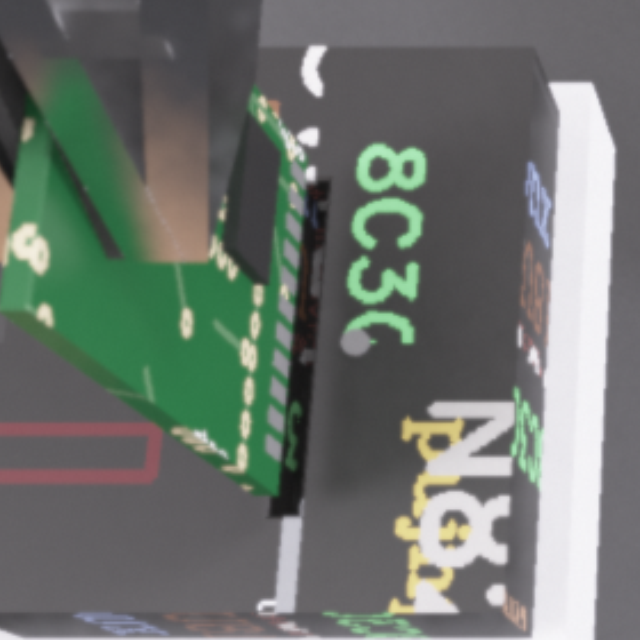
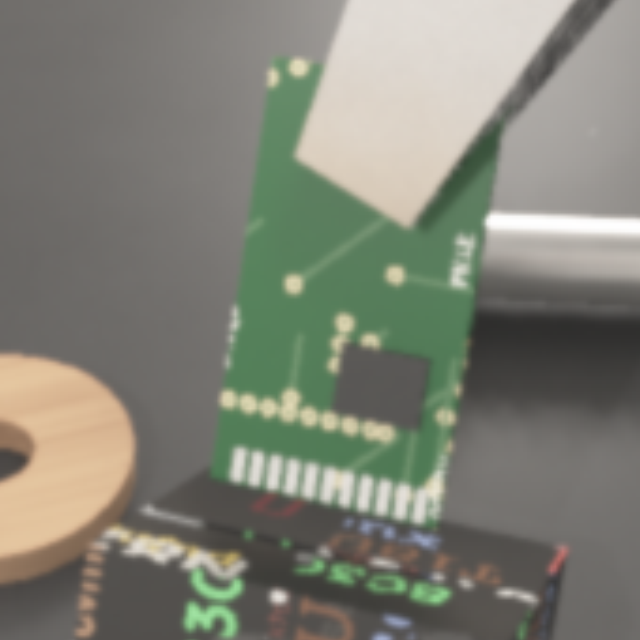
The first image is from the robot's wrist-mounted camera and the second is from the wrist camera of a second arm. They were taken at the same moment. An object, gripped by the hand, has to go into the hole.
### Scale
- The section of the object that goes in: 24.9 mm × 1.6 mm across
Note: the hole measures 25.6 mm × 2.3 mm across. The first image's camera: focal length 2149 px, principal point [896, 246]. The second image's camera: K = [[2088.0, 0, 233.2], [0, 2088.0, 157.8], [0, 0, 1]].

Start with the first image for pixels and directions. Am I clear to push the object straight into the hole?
Yes. It's lined up and straight, so slide it straight in.
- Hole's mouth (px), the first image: [298, 342]
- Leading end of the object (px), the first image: [282, 323]
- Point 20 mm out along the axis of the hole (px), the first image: [217, 259]
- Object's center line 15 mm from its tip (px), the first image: [220, 259]
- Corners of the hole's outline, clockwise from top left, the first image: [298, 178], [328, 178], [299, 515], [267, 515]
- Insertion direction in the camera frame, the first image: [0.00, 0.31, 0.95]
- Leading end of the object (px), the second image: [322, 502]
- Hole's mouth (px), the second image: [316, 549]
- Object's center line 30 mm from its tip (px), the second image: [365, 224]
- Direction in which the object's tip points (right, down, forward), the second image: [-0.14, 0.98, 0.11]
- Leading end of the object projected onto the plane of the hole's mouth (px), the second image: [315, 550]
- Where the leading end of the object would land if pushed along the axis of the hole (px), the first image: [301, 343]

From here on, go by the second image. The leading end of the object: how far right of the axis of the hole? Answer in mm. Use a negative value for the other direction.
-0.1
